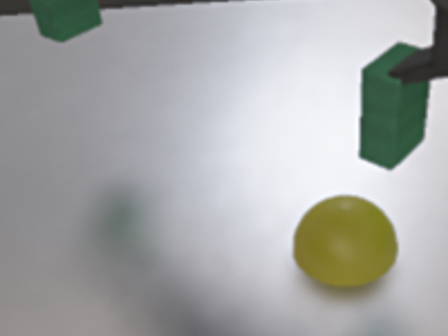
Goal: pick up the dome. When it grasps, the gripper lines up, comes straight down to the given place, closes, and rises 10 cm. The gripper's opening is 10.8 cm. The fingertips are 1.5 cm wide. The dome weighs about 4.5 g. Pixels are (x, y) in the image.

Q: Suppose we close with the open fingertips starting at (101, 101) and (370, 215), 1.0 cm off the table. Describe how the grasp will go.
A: A finger hits the dome on the way in.
